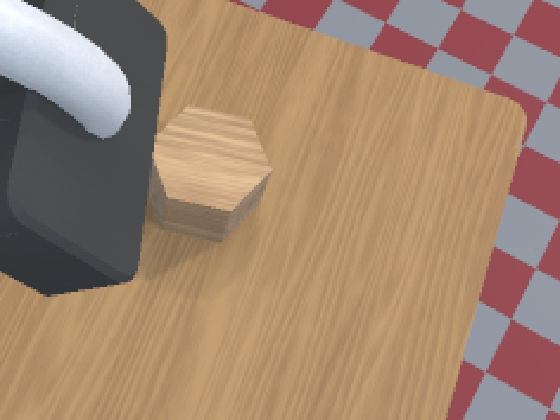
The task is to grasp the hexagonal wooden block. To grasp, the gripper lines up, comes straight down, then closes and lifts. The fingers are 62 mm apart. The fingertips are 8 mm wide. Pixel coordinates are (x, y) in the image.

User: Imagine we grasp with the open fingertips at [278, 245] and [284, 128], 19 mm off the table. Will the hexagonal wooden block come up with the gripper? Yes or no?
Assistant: No
